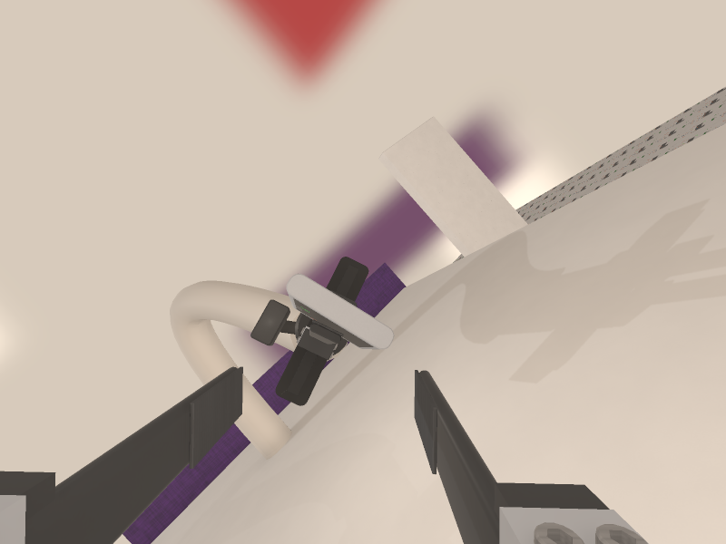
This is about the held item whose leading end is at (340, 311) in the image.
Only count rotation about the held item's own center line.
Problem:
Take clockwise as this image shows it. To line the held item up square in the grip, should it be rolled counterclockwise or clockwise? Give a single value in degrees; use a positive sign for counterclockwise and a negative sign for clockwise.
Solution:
5
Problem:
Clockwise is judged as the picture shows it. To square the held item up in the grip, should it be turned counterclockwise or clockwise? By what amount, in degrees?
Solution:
Counterclockwise, 5°
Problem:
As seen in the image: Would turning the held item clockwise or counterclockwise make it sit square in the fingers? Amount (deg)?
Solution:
Counterclockwise, 5°
